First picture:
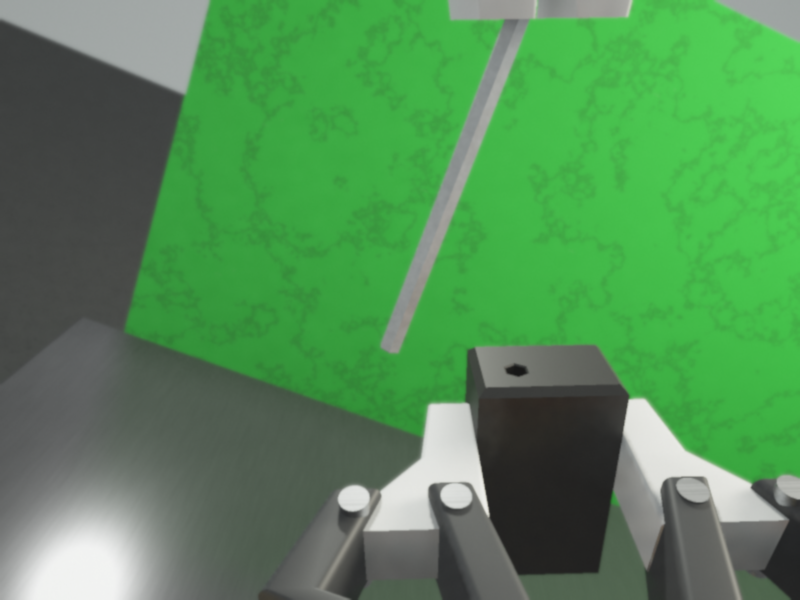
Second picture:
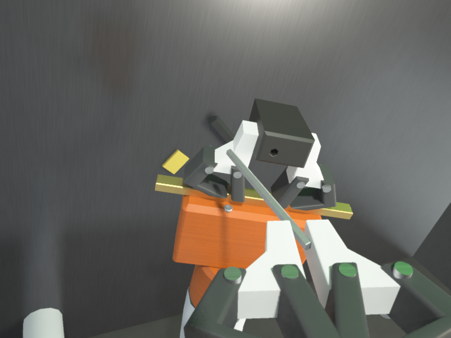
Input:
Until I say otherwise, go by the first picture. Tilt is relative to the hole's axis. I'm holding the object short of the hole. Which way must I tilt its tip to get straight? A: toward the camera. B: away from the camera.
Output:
B
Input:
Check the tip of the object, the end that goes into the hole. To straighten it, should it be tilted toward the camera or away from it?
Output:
Away from it
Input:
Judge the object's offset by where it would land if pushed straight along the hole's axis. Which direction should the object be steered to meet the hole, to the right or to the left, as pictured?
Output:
It should be steered to the right.
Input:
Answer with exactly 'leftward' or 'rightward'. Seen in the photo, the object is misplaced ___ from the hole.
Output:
leftward
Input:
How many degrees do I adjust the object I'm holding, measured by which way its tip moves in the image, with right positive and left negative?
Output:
20°
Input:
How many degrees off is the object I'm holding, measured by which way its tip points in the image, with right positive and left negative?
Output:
-20°
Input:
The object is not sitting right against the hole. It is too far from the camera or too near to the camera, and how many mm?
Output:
Too near to the camera, by 3.3 mm.
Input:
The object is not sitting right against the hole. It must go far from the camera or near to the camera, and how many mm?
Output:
Far from the camera, by 3.3 mm.
